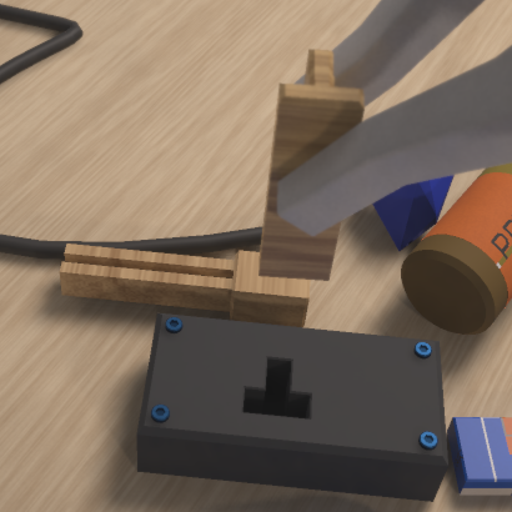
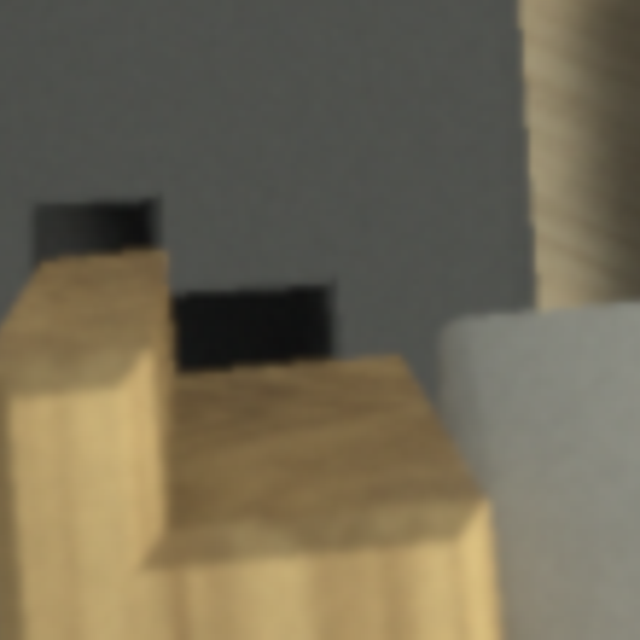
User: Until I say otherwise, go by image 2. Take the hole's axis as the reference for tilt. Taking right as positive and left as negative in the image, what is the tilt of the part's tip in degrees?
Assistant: 2°

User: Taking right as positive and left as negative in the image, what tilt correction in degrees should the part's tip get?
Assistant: -2°

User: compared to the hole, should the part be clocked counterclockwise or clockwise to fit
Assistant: clockwise

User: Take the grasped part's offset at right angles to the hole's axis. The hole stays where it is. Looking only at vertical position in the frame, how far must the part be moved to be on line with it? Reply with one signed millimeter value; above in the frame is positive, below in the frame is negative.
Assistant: -1.2 mm
